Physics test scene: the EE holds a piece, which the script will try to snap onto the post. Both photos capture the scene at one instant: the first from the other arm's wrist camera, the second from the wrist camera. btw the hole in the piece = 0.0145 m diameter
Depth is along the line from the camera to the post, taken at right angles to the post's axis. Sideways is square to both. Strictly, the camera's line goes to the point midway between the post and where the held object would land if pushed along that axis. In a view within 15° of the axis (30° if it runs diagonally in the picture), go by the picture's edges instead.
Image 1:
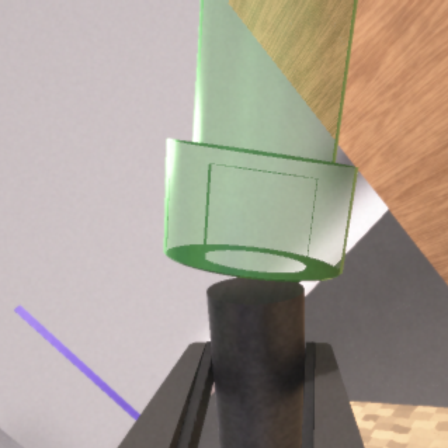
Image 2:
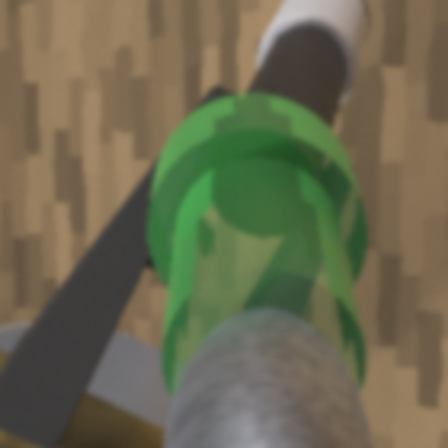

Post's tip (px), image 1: [256, 288]
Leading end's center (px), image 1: [255, 260]
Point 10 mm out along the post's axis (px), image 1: [253, 218]
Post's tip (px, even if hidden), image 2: [261, 184]
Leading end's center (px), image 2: [257, 196]
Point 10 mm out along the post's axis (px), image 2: [250, 211]
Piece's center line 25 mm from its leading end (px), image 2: [261, 276]
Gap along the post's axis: 4 mm
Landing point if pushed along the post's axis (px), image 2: [262, 185]
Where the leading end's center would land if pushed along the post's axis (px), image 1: [256, 289]
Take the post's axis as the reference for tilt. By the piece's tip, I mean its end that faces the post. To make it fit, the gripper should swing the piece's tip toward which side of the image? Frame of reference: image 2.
Right
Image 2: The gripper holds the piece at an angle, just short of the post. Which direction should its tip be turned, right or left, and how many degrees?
Right, 8 degrees
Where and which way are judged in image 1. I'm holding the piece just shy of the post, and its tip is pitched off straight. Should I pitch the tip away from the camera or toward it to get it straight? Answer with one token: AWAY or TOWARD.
AWAY
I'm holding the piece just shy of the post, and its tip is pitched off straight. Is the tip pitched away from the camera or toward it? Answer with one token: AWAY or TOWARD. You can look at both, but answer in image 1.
TOWARD
